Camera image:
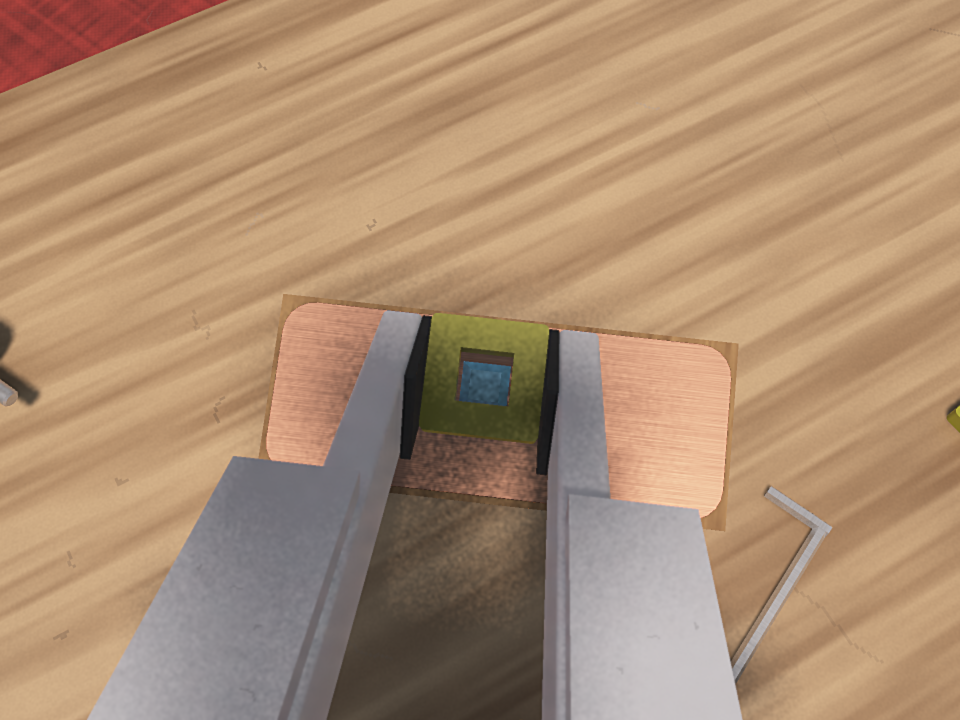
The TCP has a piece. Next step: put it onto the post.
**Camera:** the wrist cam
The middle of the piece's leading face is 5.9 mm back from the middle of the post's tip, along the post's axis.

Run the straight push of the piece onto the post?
Yes. It's lined up and straight, so slide it straight on.
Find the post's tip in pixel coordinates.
[484, 385]
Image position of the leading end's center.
[484, 380]
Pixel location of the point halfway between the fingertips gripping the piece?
[487, 361]
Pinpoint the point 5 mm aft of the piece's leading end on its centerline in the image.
[484, 376]
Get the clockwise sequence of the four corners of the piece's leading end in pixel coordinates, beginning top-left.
[434, 317], [548, 330], [536, 444], [420, 431]
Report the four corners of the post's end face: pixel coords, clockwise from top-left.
[471, 369], [501, 372], [498, 402], [467, 399]
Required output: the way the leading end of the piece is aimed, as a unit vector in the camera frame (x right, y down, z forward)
[0.01, 0.16, 0.99]
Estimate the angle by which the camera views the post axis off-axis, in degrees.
8
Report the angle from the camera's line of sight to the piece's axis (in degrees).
8
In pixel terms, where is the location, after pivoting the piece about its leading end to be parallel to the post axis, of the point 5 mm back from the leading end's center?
[484, 376]
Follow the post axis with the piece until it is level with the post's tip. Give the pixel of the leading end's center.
[484, 384]
